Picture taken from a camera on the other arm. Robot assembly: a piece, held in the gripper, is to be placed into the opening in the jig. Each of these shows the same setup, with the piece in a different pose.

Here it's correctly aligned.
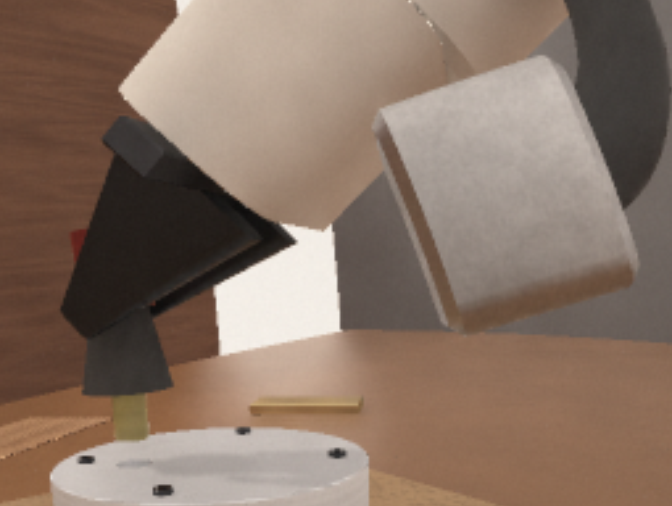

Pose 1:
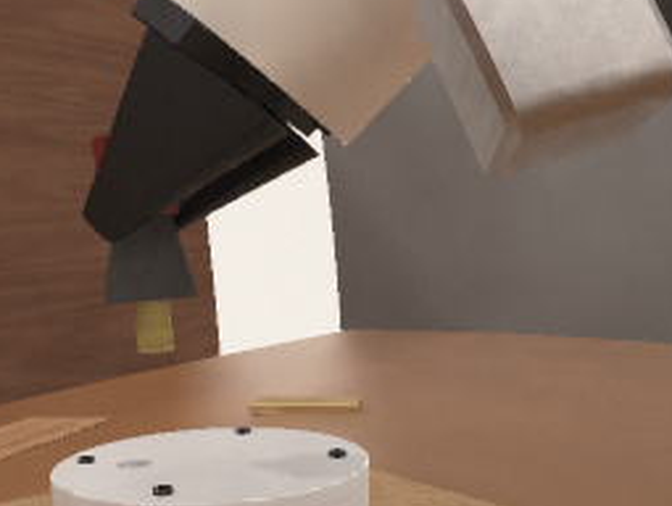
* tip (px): (156, 351)
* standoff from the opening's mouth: 27.5 mm

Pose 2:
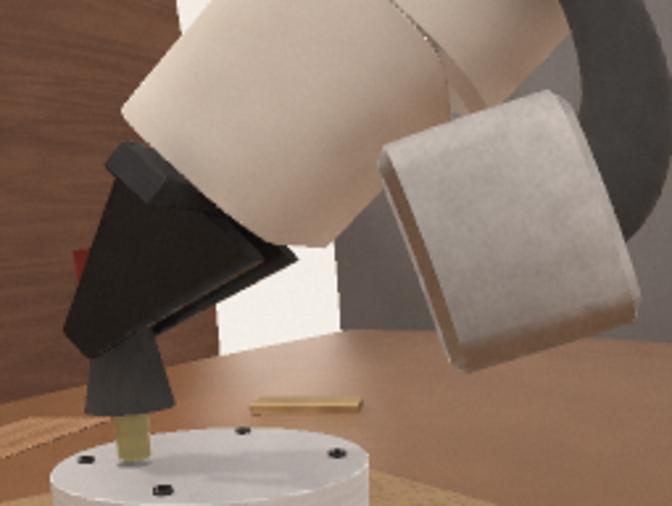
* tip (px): (134, 456)
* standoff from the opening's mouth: 1.7 mm

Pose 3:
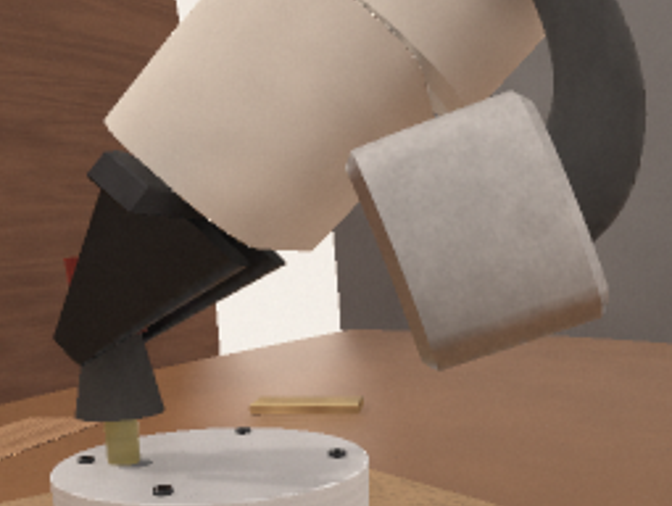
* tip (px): (124, 461)
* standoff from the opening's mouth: 0.2 mm

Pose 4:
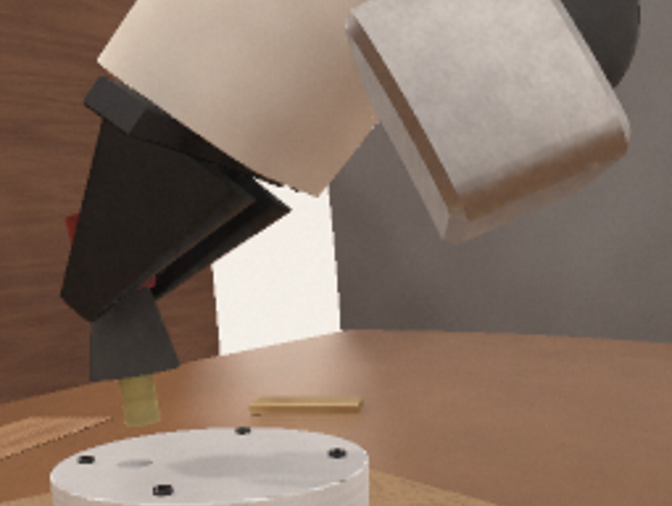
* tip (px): (143, 423)
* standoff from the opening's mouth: 10.4 mm

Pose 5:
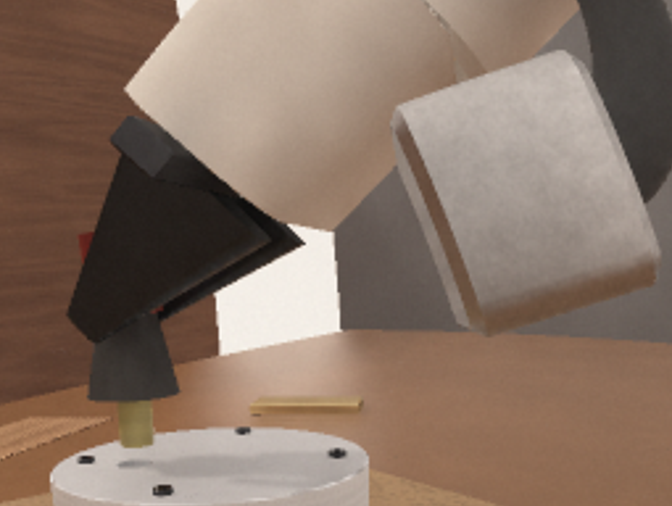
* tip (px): (137, 444)
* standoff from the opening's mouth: 5.2 mm

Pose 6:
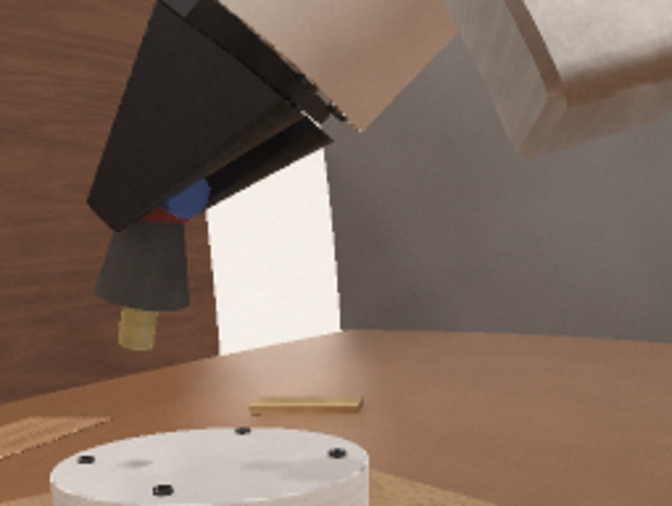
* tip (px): (135, 344)
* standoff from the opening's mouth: 29.5 mm

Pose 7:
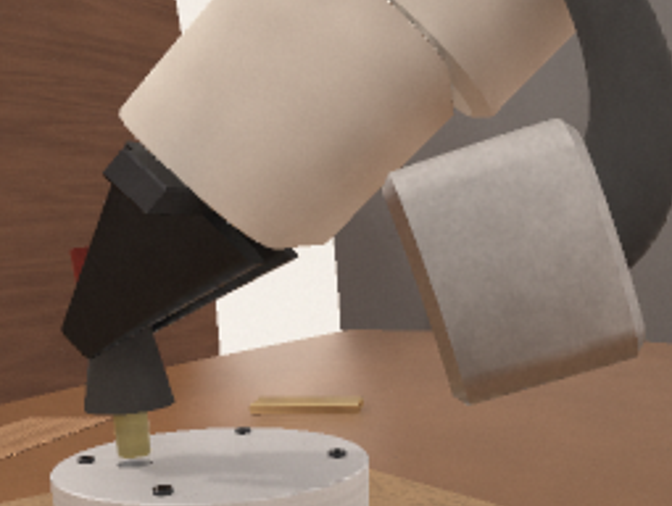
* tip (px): (134, 454)
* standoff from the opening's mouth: 2.4 mm
